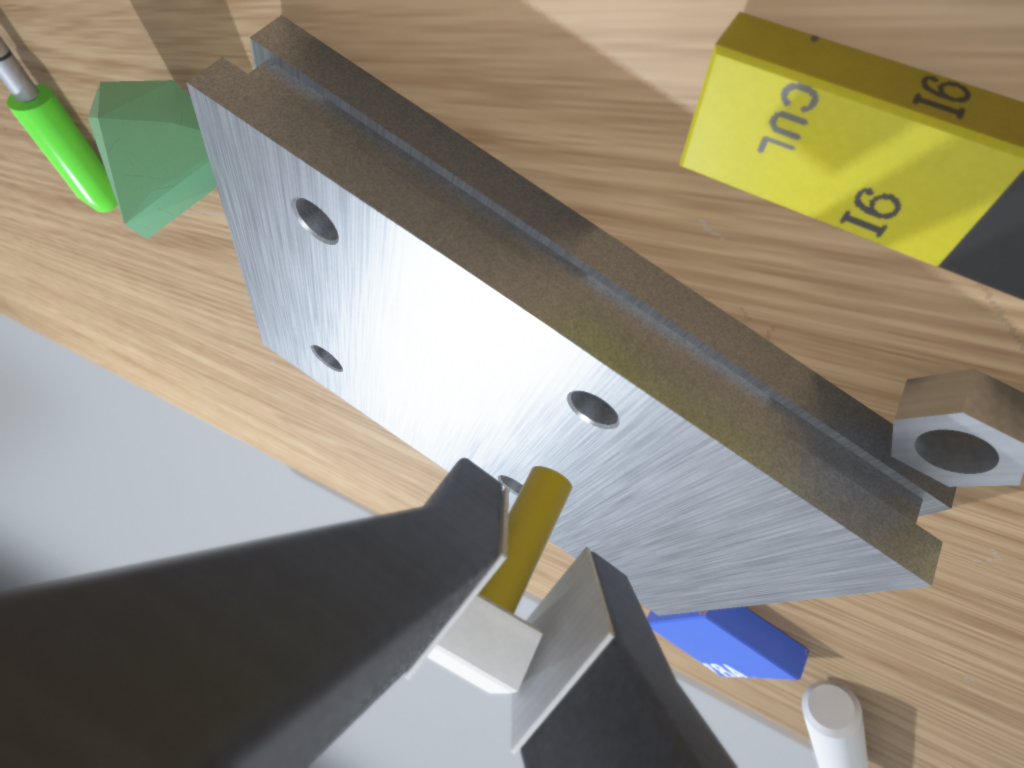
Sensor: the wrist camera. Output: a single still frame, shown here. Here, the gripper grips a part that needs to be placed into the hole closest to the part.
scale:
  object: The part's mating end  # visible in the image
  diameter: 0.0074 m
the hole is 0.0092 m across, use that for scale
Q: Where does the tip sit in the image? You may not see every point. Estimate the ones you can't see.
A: (551, 479)

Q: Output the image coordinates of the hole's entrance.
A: (592, 410)

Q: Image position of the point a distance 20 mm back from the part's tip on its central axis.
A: (496, 591)

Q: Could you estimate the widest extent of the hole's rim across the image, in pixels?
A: 53

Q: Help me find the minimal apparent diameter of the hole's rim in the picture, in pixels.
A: 25

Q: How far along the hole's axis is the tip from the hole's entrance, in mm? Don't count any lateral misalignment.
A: 15.0 mm

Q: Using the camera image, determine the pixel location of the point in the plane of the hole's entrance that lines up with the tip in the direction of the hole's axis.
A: (593, 409)

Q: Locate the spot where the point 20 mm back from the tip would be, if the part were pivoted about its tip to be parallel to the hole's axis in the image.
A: (486, 587)

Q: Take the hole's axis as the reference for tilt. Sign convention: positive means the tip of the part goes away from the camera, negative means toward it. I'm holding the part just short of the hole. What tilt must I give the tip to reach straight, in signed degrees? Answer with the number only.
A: -3

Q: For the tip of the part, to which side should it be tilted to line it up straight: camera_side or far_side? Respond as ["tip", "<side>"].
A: ["tip", "camera_side"]

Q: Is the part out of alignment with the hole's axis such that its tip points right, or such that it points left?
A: Left

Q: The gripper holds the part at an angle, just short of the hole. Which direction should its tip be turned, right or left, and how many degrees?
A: Right, 5 degrees

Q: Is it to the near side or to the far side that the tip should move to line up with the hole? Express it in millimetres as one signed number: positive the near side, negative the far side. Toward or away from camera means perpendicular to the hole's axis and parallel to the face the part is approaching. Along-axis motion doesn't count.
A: -0.4
